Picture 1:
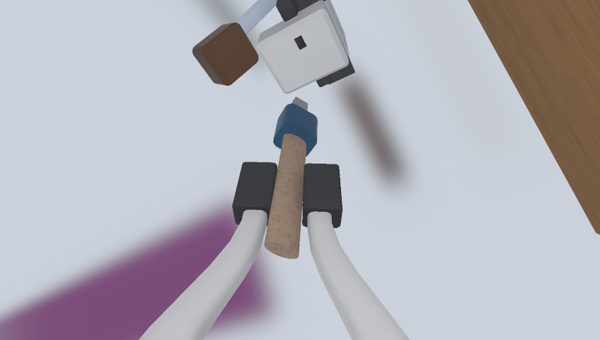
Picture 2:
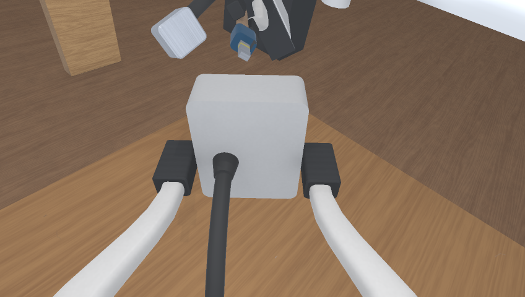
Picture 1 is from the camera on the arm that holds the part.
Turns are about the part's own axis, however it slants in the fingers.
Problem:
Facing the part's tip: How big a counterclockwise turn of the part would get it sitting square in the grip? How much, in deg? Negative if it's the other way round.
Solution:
-30
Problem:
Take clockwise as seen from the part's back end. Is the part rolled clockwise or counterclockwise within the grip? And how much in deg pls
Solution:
clockwise, 30°
